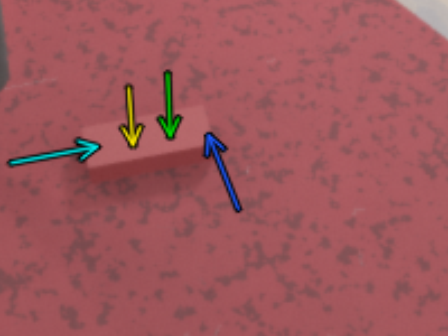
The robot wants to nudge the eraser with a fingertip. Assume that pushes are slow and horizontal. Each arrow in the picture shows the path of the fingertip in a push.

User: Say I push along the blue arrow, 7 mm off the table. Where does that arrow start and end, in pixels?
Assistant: From [238, 209] to [208, 135]

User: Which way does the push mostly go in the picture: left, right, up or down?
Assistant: up

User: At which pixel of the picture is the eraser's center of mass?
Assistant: [148, 143]

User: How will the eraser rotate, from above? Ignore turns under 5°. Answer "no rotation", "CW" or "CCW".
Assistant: CCW
